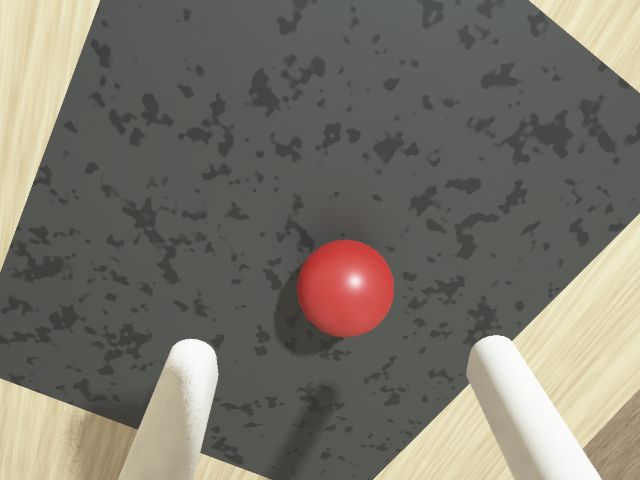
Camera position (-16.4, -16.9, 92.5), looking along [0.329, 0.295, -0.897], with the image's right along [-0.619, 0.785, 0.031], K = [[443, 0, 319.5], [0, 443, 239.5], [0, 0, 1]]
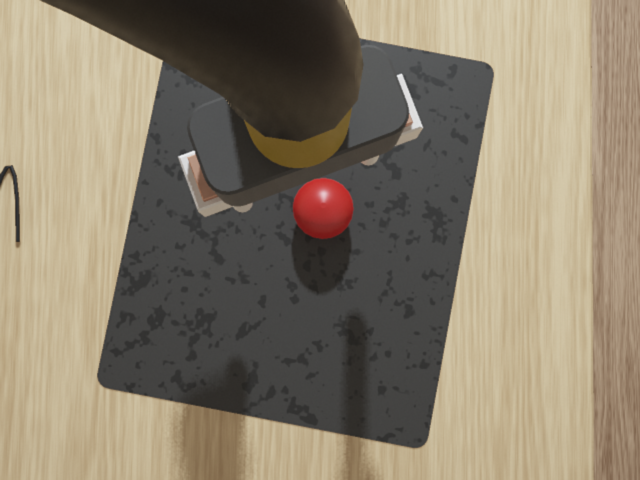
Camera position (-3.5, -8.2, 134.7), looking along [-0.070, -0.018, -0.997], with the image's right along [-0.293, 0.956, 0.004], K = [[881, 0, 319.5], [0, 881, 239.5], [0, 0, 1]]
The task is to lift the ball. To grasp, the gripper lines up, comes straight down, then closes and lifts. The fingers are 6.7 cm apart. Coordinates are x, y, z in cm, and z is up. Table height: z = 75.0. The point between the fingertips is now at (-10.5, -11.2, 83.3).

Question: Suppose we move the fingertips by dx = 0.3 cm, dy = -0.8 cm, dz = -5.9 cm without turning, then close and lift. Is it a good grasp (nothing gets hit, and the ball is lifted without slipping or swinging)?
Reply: No

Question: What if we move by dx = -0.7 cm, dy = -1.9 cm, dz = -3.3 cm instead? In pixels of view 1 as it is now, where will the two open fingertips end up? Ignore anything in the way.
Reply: (196, 246) and (407, 245)

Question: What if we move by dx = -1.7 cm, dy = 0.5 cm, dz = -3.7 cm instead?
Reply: (279, 259) and (478, 258)

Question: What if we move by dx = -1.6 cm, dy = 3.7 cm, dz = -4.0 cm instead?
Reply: (350, 306) and (534, 304)

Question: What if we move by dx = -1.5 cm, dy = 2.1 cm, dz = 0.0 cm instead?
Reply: (312, 364) and (557, 360)

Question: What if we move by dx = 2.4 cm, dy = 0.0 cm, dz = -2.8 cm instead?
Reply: (194, 349) and (389, 347)

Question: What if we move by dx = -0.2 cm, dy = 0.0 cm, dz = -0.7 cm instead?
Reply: (225, 341) and (463, 339)
